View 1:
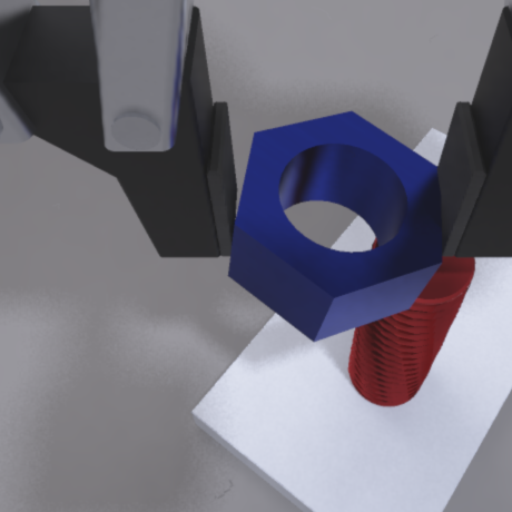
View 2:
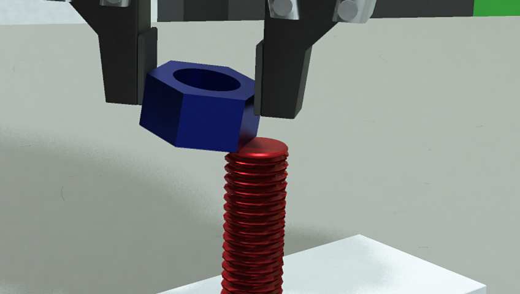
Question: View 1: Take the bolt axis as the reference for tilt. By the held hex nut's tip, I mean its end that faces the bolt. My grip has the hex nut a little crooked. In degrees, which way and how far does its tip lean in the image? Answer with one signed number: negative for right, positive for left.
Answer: 8.6°

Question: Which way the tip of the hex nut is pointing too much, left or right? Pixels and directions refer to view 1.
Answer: It points too much to the left.

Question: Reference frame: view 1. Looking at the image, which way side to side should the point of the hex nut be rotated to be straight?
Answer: Right

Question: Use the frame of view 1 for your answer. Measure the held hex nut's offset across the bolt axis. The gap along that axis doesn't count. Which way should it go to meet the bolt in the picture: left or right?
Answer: Right

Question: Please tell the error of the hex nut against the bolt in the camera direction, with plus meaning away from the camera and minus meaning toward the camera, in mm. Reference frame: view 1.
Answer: -3.7 mm

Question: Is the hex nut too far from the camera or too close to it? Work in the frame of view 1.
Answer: Too close to the camera, by 3.7 mm.
